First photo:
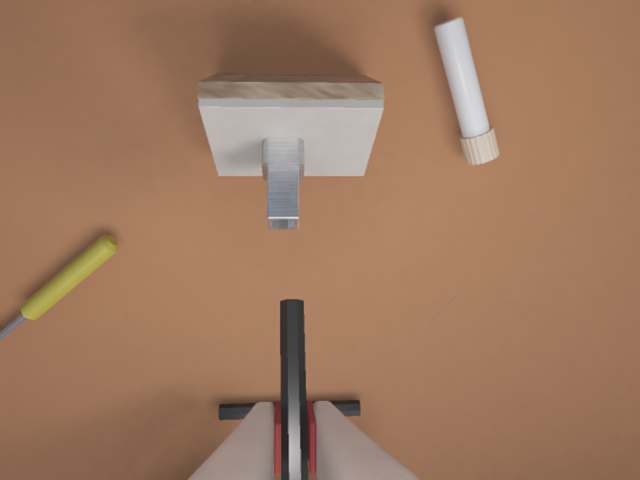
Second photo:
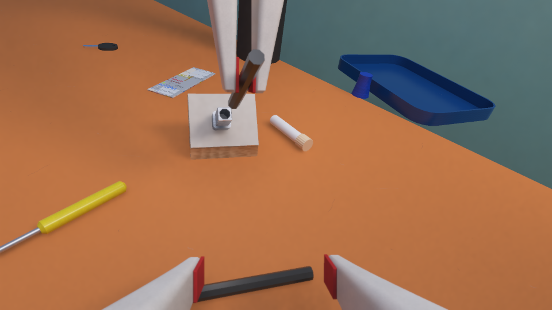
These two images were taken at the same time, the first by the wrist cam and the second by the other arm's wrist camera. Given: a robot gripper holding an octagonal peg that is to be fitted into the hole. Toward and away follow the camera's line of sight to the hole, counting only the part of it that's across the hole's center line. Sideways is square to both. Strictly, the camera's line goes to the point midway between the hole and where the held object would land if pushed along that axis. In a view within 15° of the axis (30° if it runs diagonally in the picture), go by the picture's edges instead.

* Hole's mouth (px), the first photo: (283, 224)
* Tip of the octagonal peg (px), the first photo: (291, 302)
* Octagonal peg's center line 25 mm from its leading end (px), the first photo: (293, 381)
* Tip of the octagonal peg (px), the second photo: (233, 103)
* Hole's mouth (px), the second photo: (224, 114)
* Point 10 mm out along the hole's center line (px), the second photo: (226, 110)
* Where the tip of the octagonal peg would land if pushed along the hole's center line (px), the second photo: (228, 112)
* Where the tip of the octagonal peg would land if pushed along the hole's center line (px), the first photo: (291, 223)

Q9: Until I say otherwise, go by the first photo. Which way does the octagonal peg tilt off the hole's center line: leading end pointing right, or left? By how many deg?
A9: 1° left

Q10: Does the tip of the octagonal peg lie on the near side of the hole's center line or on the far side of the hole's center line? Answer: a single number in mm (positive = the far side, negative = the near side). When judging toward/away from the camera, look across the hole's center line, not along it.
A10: -1

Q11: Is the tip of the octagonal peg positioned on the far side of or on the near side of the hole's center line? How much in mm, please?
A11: 1 mm to the near side

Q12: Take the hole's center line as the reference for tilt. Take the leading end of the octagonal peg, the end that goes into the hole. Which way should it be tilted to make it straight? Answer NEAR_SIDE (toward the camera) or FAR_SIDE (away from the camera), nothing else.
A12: NEAR_SIDE

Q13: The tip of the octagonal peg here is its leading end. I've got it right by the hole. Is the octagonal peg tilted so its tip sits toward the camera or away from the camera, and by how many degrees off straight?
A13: Tip away from the camera, 3°

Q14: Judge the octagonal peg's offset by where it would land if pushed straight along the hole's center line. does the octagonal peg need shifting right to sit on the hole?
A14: no

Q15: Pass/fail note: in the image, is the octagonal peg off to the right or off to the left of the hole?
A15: Off to the right

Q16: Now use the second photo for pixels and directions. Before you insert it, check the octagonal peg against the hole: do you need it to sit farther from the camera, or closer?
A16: Closer

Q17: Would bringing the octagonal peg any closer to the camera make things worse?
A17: No
